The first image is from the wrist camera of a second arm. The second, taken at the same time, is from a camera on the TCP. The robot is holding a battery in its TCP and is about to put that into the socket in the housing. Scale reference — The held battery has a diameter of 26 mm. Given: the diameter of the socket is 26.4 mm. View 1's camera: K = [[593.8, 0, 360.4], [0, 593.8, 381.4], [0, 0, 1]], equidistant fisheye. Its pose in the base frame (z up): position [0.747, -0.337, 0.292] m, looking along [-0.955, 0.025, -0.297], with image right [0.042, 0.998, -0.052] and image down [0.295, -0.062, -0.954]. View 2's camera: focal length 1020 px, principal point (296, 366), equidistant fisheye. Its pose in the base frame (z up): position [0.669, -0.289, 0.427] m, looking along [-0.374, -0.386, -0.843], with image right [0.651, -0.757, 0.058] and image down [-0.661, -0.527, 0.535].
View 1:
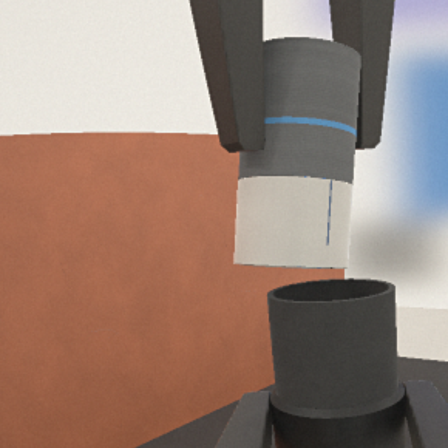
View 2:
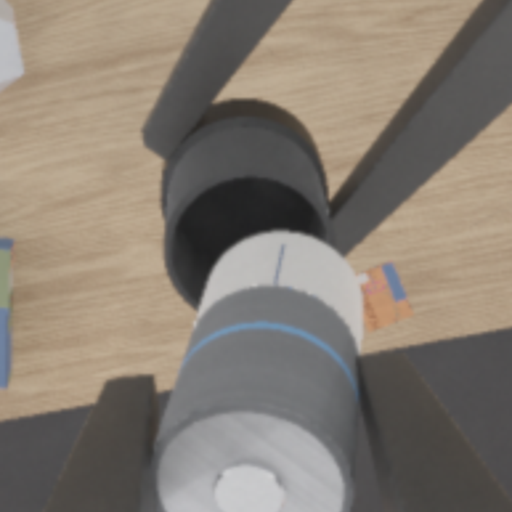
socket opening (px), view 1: (331, 289)
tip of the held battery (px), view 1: (291, 266)
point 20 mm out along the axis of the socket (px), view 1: (325, 201)
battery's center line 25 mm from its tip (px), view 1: (297, 157)
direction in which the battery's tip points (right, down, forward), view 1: [-0.06, 0.97, 0.22]
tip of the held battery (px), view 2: (284, 302)
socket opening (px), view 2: (249, 250)
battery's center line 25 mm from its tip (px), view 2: (269, 383)
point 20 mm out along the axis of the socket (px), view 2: (255, 305)
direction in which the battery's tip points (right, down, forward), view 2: [0.08, -0.52, 0.85]
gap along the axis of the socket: 6 mm
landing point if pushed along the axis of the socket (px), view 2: (282, 288)
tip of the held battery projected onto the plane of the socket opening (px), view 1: (292, 290)

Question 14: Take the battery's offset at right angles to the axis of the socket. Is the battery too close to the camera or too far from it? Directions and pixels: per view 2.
Too far

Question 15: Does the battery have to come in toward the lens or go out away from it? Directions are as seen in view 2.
in

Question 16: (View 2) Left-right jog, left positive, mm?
5 mm

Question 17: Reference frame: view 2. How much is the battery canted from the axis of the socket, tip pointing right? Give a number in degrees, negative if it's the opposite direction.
9

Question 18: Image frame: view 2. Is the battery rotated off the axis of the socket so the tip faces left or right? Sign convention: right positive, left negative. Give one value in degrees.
9

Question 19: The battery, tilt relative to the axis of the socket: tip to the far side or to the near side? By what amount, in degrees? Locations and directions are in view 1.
6° to the near side
